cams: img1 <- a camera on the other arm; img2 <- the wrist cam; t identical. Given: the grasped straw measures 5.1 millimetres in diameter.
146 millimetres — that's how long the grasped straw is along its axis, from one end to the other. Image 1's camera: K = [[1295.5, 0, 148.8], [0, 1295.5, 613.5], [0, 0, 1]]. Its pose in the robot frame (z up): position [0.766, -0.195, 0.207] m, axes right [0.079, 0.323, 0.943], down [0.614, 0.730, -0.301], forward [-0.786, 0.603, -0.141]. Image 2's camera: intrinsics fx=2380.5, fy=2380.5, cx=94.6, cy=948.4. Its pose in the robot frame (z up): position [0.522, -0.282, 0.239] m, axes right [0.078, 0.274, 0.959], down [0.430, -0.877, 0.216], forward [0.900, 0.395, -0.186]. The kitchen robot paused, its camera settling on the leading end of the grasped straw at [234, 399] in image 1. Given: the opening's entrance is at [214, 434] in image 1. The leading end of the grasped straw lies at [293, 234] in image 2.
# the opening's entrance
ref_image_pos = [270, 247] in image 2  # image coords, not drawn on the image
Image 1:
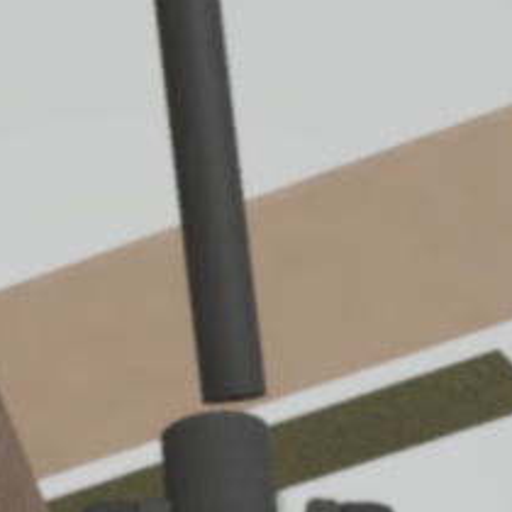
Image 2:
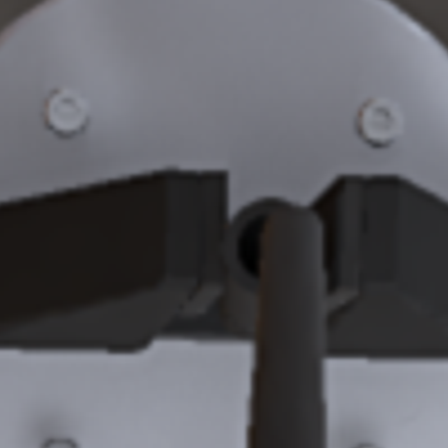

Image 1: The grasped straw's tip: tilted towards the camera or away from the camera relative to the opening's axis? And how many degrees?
away, 20°
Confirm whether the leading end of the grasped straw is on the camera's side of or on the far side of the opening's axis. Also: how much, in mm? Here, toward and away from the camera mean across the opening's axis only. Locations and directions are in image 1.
far side, 0.7 mm
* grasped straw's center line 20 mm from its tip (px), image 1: [203, 136]
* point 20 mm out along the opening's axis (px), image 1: [192, 206]
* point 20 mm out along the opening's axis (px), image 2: [277, 214]
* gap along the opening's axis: 3.1 mm
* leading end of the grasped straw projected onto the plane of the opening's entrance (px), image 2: [291, 239]
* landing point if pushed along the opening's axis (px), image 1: [238, 435]
